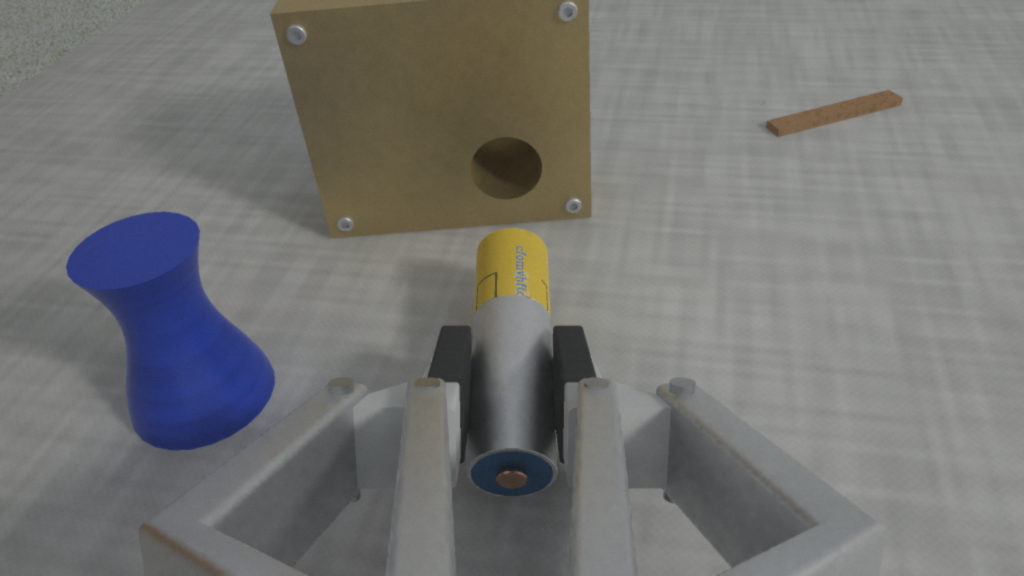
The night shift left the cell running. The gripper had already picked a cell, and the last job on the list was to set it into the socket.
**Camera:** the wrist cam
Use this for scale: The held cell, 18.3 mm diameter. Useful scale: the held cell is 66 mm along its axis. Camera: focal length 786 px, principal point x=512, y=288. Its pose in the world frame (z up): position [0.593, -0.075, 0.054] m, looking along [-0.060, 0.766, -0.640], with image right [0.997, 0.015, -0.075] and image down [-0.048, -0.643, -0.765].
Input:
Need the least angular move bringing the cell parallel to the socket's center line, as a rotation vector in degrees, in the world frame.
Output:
[-5, 0, 2]

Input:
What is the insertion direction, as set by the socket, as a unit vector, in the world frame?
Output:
[-0.05, 1.00, 0.00]

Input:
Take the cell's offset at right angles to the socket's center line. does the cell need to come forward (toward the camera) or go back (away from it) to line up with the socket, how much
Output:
forward, 3.5 mm

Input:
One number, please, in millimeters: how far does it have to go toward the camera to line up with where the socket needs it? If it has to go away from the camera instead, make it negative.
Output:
+3.5 mm

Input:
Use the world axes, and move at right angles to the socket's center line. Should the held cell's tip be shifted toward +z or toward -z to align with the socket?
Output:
+z

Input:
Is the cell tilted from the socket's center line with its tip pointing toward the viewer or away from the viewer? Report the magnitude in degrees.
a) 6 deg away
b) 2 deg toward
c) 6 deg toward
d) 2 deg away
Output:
c

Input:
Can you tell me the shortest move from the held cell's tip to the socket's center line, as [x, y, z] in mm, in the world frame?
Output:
[-0.3, 0.0, 3.5]

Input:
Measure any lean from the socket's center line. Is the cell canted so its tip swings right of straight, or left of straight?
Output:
Right

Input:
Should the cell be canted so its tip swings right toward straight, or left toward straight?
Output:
Left

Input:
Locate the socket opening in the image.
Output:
x=506, y=169

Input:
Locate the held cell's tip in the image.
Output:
x=512, y=253

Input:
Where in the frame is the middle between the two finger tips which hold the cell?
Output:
x=511, y=363

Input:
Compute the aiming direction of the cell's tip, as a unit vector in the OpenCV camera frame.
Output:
[0.00, -0.71, 0.70]

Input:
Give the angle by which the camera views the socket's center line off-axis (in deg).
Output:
31

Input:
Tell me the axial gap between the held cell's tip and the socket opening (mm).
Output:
36.0

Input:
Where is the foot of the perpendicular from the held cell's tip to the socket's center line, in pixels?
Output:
x=510, y=242

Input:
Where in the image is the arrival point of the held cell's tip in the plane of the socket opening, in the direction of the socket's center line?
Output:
x=508, y=179
